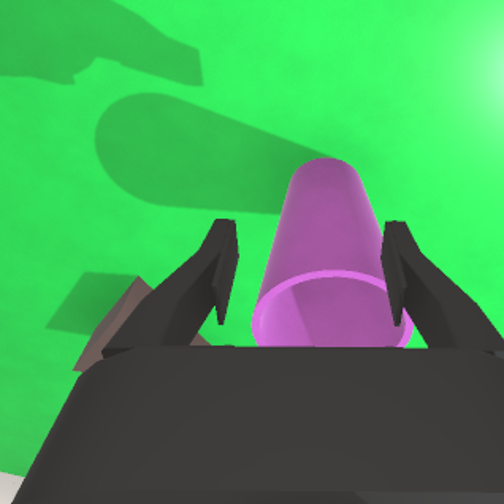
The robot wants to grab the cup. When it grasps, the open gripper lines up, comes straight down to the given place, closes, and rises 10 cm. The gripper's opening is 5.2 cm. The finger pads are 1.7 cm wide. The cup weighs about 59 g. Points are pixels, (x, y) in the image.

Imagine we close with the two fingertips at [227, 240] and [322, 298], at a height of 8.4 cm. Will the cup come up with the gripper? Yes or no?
Yes
